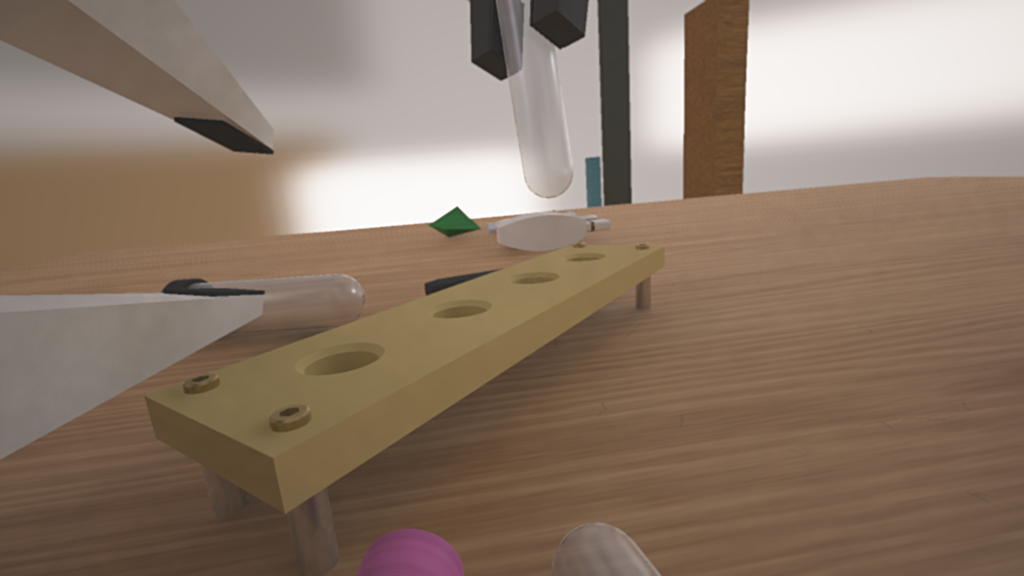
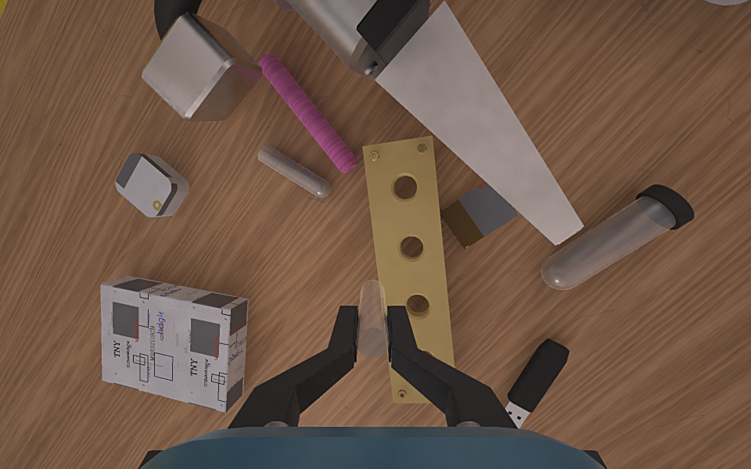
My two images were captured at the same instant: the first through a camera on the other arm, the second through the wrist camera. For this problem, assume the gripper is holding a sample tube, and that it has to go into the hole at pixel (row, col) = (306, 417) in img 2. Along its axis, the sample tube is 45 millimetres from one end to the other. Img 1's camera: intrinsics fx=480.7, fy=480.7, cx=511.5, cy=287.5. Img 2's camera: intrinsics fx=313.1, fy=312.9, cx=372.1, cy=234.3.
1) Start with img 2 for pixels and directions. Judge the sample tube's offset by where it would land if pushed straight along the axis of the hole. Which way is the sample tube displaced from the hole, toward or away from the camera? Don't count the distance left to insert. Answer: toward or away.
toward
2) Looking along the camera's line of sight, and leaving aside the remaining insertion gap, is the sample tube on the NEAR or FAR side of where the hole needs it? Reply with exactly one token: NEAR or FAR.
NEAR
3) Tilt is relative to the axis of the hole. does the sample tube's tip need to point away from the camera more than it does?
yes
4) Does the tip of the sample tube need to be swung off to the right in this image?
Yes.
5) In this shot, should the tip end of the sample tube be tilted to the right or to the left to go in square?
It should be tilted to the right.
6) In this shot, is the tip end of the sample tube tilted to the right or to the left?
It's tilted to the left.
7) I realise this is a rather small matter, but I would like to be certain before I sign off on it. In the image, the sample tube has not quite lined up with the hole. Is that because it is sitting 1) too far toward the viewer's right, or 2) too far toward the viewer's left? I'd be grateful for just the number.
2
